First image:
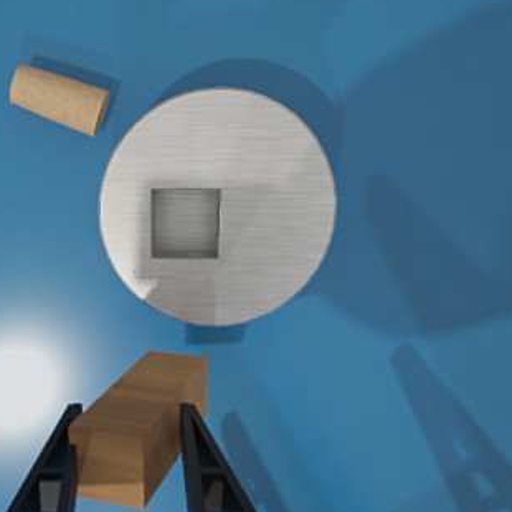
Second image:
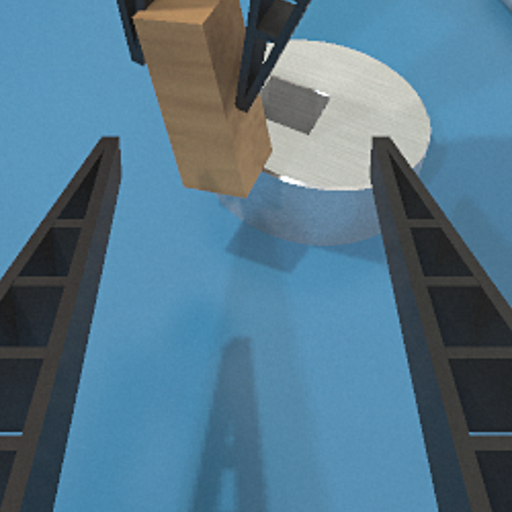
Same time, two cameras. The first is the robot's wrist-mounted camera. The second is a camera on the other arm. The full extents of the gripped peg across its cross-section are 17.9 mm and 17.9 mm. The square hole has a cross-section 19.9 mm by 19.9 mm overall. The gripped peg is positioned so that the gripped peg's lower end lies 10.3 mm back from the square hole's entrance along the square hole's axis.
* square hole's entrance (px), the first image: (185, 224)
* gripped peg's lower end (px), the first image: (177, 382)
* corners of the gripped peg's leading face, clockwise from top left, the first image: (148, 350), (207, 357), (207, 414), (149, 406)
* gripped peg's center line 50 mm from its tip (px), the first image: (111, 461)
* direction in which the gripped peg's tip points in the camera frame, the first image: [0.36, -0.30, 0.88]
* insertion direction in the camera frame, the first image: [0.08, -0.23, 0.97]
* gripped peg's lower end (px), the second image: (228, 168)
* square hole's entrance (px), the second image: (289, 103)
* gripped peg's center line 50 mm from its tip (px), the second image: (187, 9)
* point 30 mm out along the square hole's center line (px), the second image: (304, 24)
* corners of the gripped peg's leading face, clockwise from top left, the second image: (212, 141), (272, 150), (246, 198), (183, 187)
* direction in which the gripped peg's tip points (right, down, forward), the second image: [0.18, 0.81, 0.56]
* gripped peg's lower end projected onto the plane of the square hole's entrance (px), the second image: (224, 196)
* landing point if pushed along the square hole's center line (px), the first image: (178, 372)

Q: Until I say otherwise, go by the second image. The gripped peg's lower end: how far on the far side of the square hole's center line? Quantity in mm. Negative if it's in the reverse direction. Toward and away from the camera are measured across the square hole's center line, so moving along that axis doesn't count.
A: -42.8

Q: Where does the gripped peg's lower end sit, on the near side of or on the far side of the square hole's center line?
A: near side

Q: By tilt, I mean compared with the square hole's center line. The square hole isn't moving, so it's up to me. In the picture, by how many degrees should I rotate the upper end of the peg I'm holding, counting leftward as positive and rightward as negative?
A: -17°

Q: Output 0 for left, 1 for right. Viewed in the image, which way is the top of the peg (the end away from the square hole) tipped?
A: 0

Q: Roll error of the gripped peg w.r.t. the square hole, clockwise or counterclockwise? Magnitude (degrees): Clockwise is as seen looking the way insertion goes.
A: 0°

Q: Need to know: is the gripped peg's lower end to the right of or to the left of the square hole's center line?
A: left

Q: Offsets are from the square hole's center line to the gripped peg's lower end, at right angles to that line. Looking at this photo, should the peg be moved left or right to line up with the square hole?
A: It should be moved right.

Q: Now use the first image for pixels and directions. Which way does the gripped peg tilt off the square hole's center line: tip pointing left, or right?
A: right

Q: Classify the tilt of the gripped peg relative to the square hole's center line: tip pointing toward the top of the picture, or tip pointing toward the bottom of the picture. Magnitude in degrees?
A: up, 5°

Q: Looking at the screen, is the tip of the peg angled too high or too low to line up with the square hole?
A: Too high
